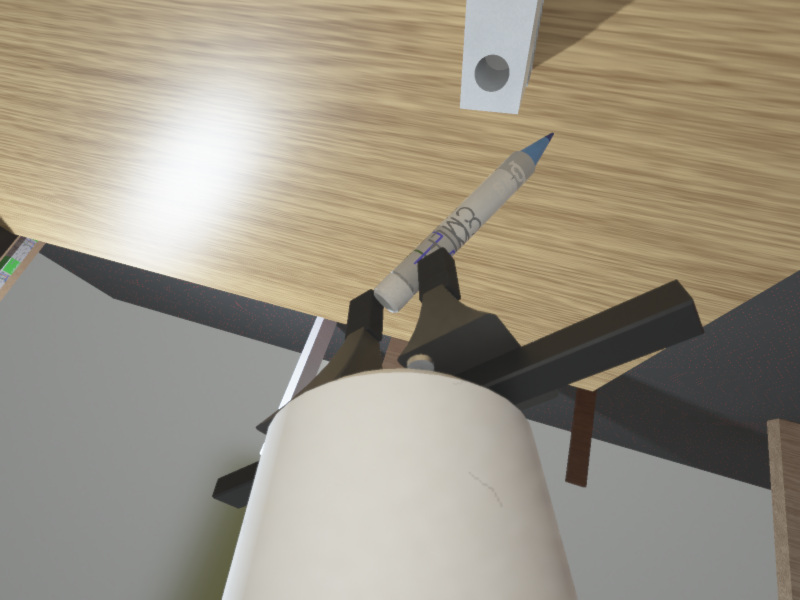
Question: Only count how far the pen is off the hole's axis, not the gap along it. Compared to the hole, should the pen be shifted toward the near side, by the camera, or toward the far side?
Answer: Toward the near side, 6.4 mm.

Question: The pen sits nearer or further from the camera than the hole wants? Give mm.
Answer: Further, 6.4 mm.

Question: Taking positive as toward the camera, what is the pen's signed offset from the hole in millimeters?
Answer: -6.4 mm

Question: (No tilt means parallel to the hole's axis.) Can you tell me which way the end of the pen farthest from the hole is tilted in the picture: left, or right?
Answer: Left

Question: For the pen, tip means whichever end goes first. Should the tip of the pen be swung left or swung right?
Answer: It should be swung left.

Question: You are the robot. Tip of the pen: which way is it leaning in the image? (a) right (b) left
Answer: a

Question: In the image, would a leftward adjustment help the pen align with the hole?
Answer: Yes

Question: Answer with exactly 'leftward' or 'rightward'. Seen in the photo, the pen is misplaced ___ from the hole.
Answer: rightward

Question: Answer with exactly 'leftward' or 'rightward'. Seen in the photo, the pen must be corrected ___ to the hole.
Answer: leftward

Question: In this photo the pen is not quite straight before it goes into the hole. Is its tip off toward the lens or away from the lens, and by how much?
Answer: Toward the lens, 17°

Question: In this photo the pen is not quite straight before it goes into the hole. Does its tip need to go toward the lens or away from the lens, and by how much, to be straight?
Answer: Away from the lens, 17°

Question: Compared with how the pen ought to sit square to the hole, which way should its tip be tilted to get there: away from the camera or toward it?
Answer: Away from the camera
